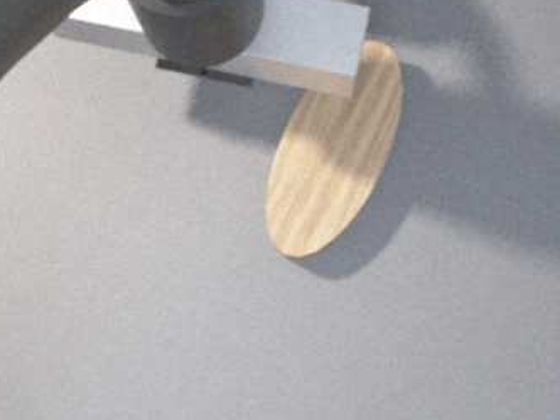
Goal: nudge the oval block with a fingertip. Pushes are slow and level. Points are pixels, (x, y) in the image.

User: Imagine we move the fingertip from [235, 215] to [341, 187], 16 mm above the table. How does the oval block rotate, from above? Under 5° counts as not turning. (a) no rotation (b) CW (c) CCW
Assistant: c
